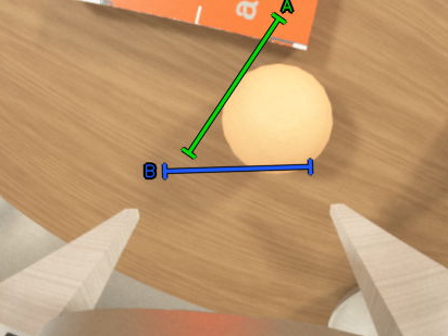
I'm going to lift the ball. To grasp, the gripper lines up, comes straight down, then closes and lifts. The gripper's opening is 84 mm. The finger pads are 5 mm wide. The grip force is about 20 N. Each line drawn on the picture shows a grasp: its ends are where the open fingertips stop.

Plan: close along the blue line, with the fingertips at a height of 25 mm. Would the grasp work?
No.
